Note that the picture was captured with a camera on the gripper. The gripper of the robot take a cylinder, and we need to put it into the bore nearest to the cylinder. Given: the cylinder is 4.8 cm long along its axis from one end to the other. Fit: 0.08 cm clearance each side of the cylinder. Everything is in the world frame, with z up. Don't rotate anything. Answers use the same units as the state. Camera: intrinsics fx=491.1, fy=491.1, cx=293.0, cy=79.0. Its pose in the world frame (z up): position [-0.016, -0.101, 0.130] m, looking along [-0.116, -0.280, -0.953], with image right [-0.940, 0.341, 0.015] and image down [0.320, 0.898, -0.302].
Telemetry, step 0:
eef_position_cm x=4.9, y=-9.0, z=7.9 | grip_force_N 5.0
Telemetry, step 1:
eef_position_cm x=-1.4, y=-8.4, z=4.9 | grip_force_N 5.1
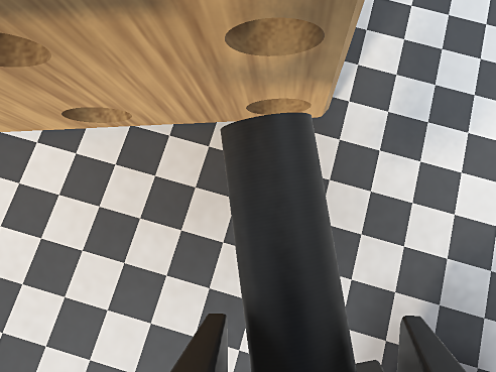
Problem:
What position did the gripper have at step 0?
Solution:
x=4.9, y=-9.0, z=7.9

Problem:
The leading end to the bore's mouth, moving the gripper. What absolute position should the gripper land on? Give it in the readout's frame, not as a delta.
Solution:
x=-2.0, y=-9.6, z=5.1
